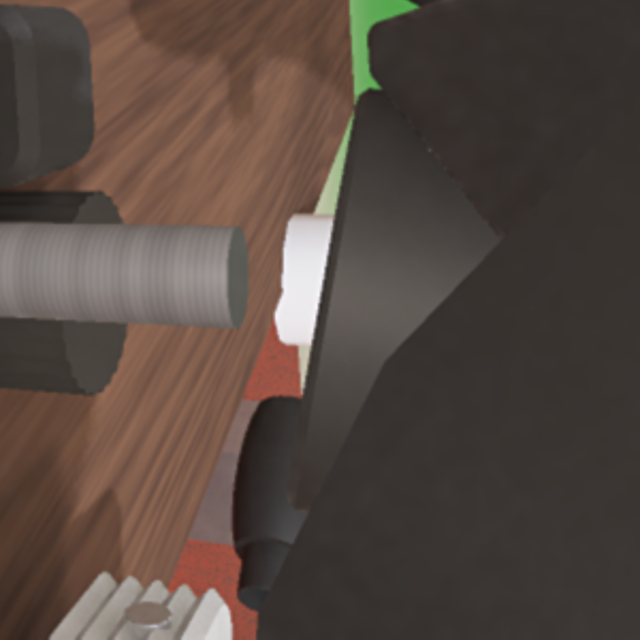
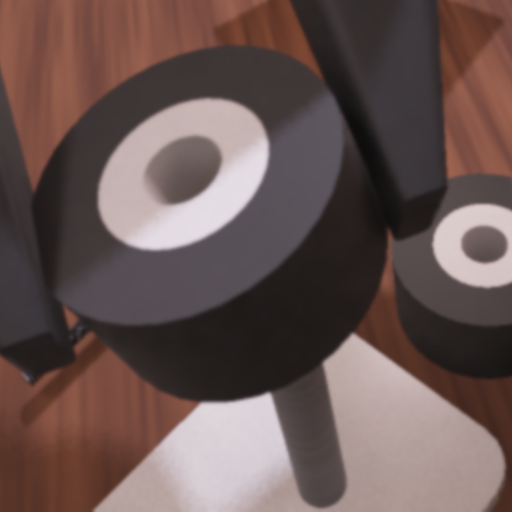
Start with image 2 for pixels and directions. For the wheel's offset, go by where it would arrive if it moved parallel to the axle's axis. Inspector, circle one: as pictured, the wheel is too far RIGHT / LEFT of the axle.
Left
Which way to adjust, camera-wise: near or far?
Far.
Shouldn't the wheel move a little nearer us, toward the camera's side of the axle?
No
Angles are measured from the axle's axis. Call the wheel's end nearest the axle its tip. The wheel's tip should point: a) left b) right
a
